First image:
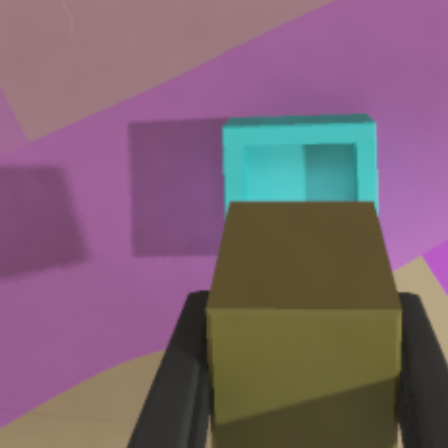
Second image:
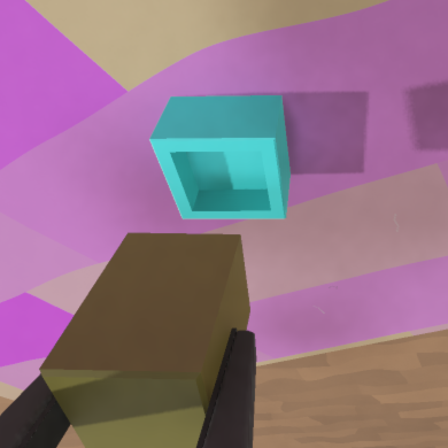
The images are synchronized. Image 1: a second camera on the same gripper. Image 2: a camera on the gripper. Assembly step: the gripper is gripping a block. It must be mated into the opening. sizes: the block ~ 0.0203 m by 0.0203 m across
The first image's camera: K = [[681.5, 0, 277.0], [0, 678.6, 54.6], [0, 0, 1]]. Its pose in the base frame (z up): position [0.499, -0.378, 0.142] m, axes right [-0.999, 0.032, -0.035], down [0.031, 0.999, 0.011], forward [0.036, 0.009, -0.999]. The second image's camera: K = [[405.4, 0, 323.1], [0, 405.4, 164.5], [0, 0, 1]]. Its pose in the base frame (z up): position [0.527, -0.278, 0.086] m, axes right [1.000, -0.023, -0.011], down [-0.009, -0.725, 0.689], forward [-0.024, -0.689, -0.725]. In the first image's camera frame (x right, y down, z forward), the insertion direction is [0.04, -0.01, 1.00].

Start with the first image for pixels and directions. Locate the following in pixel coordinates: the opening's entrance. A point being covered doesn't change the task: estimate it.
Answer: (300, 201)

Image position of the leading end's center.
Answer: (301, 264)

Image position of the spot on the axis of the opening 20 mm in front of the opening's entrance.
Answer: (300, 230)

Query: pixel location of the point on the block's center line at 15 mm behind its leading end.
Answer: (302, 327)

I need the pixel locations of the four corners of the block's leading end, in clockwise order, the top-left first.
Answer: (234, 203), (369, 203), (367, 322), (237, 322)

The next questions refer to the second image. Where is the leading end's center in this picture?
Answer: (194, 271)

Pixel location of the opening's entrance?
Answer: (223, 183)

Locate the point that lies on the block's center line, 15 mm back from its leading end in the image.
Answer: (167, 340)

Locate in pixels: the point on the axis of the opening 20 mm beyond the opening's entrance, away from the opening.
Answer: (205, 251)

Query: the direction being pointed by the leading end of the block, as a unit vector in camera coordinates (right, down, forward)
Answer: [0.02, -0.52, 0.86]

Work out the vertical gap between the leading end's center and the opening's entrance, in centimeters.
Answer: 2.67

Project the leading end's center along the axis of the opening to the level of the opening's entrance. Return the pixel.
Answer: (221, 174)

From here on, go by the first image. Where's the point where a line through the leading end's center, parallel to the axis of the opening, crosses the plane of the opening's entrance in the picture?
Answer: (301, 218)

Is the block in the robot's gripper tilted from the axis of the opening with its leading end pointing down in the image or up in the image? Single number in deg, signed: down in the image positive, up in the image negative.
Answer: -12

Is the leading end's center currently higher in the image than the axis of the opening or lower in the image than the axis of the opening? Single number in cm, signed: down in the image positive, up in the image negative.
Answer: 0.31

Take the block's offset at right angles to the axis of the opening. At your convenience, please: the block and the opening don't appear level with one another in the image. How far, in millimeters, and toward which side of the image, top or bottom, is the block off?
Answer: Toward the bottom, 3.1 mm

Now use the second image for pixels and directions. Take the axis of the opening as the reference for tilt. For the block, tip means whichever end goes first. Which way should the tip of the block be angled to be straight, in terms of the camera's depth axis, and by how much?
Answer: Toward the camera, 12°

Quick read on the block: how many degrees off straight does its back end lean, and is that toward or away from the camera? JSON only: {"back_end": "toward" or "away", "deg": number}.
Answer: {"back_end": "toward", "deg": 12}
